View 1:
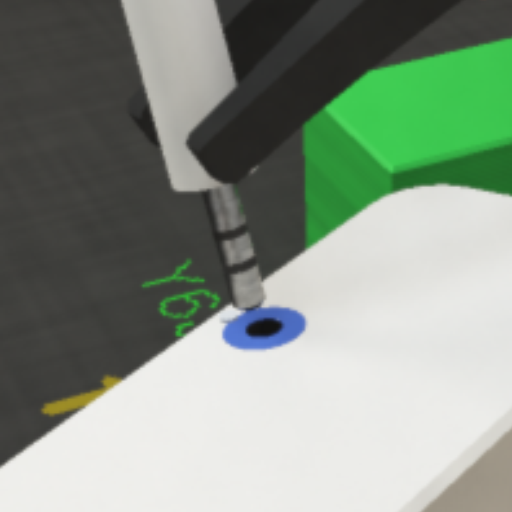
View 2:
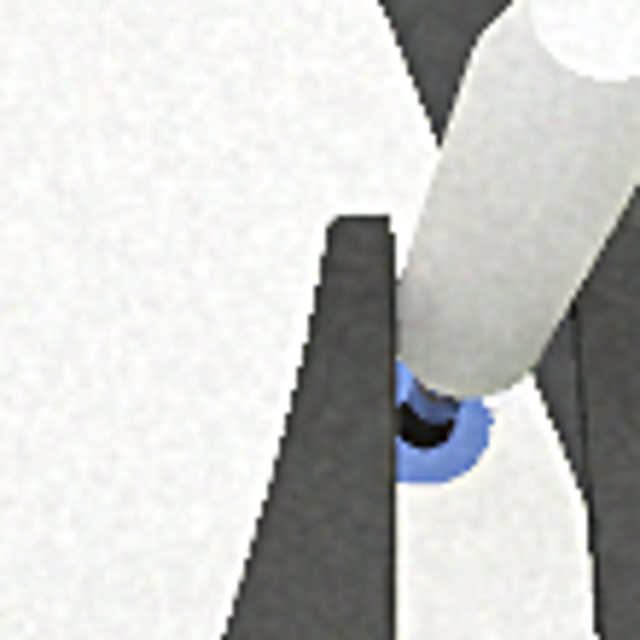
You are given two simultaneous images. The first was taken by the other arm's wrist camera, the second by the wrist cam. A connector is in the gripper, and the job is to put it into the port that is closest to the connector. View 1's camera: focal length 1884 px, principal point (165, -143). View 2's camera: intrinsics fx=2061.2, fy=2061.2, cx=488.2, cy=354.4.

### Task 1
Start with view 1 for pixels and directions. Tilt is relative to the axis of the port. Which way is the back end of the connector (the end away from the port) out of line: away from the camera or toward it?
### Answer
Away from the camera
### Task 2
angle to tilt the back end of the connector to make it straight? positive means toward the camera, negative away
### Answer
+8°
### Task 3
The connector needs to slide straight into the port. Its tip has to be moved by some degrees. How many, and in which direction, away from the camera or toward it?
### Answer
8 degrees, away from the camera.
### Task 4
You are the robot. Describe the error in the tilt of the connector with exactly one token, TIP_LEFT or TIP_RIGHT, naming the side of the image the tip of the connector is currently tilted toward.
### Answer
TIP_RIGHT
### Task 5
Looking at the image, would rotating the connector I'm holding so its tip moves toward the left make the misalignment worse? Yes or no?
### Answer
No
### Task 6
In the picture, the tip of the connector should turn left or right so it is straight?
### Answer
left
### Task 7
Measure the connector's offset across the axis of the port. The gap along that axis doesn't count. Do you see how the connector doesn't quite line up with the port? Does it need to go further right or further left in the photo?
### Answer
It needs to go further right.
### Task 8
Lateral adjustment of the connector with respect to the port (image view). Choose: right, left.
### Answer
Right
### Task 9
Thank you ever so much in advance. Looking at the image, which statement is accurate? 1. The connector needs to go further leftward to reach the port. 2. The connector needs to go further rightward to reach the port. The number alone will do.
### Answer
2
